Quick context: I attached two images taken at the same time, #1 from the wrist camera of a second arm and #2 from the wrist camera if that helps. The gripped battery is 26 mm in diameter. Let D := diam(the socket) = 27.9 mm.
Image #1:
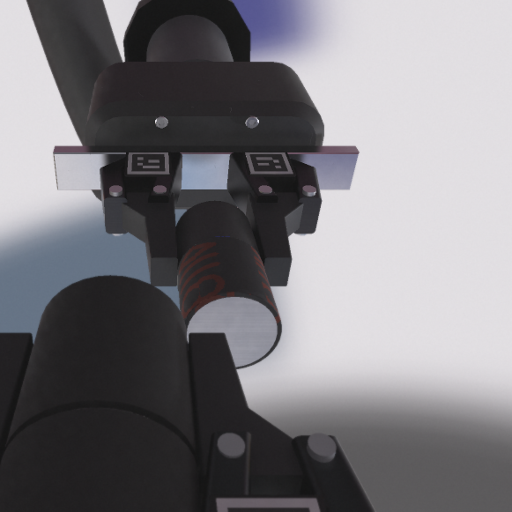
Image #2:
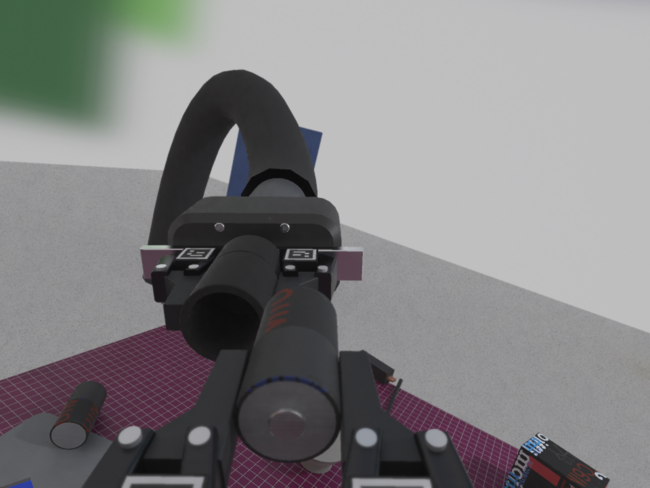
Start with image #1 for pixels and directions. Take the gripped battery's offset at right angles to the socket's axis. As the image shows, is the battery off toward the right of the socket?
Yes
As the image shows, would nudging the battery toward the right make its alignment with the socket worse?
Yes
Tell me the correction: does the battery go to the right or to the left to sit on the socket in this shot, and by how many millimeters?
To the left, 29.2 millimeters
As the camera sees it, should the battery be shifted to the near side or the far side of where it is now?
the near side
